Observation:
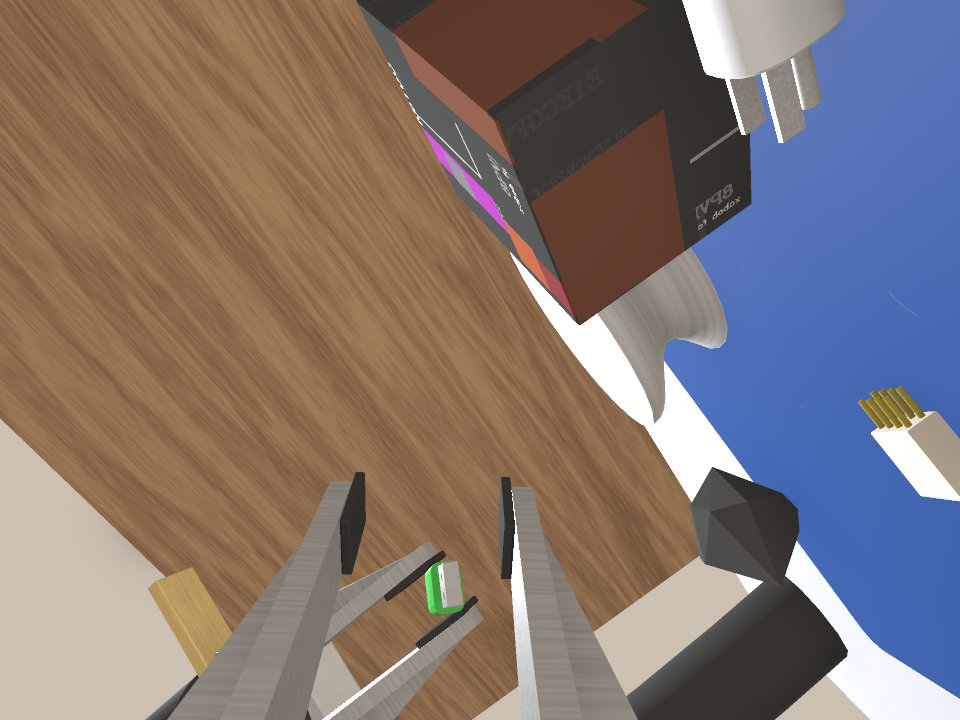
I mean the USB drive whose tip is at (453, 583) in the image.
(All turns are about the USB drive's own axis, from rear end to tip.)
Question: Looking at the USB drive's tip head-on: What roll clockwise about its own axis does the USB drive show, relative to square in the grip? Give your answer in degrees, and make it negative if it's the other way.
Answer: 29
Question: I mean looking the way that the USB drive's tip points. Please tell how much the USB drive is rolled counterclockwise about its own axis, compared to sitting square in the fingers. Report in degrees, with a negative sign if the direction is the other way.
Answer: 29
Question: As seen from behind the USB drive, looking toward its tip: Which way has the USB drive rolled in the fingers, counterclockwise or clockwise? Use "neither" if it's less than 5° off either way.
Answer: Counterclockwise
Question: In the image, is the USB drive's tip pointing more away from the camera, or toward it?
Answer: Toward
